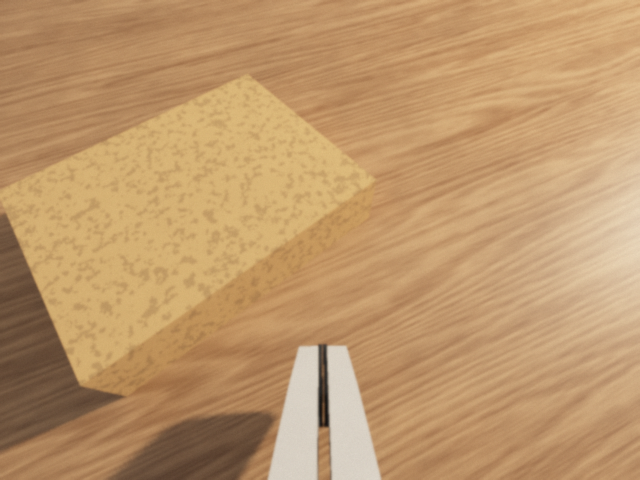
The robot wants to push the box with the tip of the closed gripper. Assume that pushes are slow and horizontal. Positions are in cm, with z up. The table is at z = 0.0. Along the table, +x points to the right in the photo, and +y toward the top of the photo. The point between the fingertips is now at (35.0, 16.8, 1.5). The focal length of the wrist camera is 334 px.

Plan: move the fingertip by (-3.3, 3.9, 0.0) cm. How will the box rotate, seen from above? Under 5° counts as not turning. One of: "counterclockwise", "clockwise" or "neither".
neither

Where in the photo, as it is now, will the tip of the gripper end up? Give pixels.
(230, 246)
